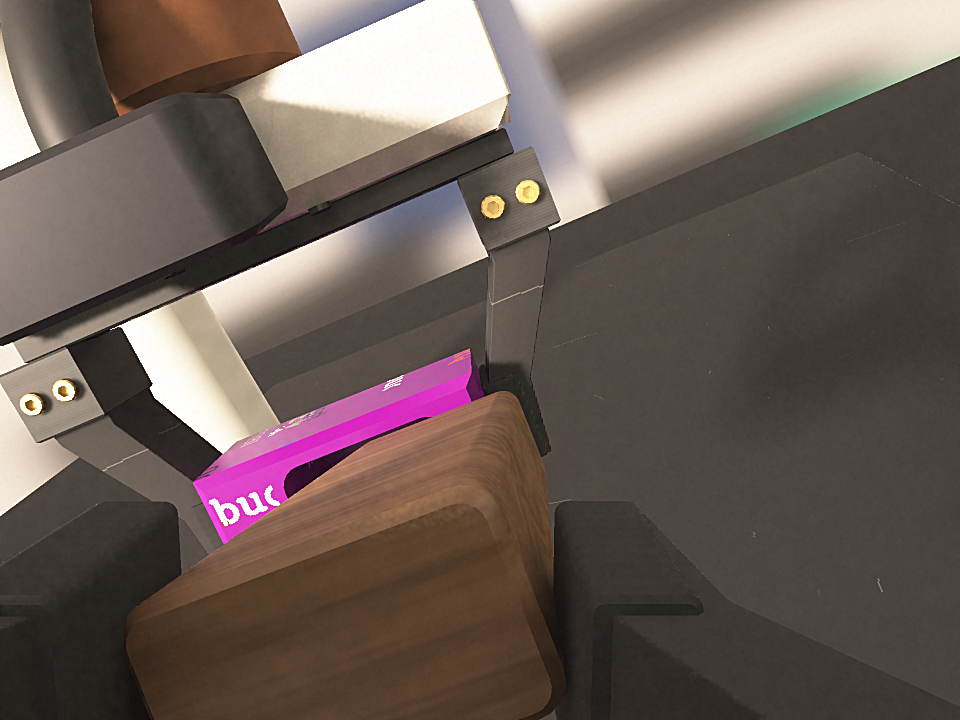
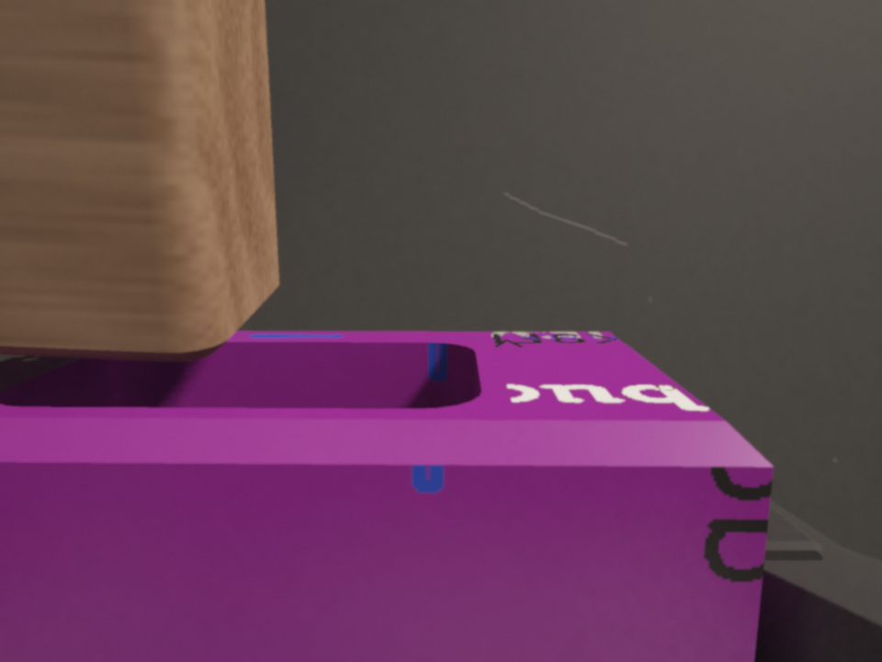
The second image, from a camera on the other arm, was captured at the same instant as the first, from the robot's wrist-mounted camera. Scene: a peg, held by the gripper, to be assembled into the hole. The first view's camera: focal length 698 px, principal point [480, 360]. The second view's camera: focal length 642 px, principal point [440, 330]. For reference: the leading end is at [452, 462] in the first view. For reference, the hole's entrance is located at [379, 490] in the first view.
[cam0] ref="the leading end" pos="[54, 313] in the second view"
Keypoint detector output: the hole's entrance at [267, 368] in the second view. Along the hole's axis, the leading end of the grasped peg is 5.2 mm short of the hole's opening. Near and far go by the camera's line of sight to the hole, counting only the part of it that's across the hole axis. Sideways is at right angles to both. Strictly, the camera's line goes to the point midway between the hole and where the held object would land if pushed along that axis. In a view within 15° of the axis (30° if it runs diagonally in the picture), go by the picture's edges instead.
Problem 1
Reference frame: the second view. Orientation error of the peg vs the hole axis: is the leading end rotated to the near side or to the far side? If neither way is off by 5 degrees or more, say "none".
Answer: far side
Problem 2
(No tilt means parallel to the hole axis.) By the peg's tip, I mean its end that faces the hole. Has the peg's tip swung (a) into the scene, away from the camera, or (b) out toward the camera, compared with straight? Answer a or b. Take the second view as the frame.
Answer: a
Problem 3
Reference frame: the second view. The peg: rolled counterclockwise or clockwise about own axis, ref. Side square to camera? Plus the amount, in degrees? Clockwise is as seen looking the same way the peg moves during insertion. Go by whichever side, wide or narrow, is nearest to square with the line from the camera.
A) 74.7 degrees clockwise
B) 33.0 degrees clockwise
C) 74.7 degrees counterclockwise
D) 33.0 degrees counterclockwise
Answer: B
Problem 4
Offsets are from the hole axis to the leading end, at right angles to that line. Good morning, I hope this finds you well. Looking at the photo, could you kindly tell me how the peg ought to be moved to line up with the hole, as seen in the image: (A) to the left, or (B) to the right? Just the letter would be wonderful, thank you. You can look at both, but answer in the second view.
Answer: B
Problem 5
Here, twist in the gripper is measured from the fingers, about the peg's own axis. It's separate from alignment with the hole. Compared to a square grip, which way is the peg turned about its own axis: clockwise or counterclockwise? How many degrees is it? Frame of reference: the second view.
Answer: counterclockwise, 21.7 degrees
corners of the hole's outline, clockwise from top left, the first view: [276, 474], [439, 410], [480, 506], [321, 568]
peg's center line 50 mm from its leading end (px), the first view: [411, 534]
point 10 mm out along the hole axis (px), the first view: [373, 509]
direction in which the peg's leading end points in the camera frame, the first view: [0.07, -0.05, 1.00]
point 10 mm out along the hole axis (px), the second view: [261, 256]
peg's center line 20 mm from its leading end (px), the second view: [9, 62]
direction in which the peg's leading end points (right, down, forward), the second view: [-0.04, 0.94, 0.34]
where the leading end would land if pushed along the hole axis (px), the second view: [61, 371]
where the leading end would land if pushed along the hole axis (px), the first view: [452, 454]
